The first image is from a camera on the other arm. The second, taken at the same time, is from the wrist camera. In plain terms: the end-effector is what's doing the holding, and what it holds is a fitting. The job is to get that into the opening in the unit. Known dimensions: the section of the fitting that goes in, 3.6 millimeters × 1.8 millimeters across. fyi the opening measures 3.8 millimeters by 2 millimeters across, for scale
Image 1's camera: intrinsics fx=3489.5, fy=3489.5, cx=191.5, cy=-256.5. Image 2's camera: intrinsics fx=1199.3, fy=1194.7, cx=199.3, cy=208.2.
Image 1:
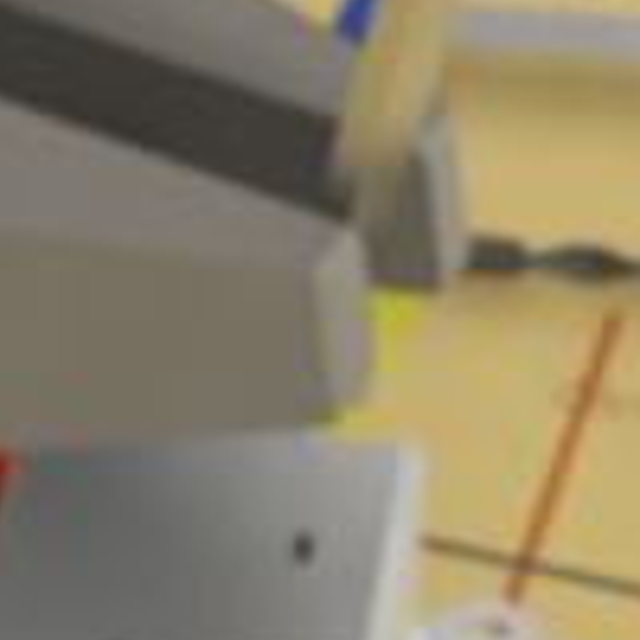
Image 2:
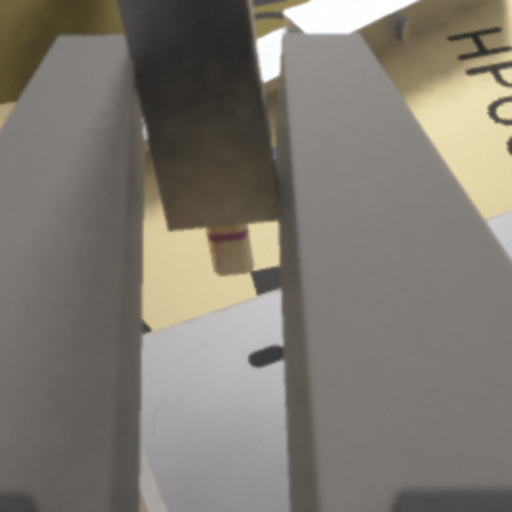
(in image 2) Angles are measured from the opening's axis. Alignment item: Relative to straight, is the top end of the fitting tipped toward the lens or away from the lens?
The top end is tipped 11° away from the lens.
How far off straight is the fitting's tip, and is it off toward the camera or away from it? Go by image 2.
11°, toward the camera
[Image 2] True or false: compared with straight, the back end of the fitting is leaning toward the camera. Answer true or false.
false
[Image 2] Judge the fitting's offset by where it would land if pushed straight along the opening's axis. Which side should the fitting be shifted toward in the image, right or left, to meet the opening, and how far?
Right, 2.5 mm
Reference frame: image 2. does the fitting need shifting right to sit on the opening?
yes
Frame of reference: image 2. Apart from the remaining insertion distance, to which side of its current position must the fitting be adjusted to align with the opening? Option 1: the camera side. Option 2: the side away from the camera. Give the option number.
2
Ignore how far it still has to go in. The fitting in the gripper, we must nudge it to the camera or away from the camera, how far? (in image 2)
Away from the camera, 1.1 mm.
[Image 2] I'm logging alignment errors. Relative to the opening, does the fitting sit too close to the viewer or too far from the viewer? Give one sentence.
It sits too close to the viewer.
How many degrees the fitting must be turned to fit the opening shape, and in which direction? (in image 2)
22° counterclockwise
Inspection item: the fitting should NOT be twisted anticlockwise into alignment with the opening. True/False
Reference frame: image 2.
False
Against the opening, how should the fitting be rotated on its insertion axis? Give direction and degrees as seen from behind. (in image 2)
Anticlockwise 22°
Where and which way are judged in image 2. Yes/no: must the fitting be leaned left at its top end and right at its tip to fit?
no
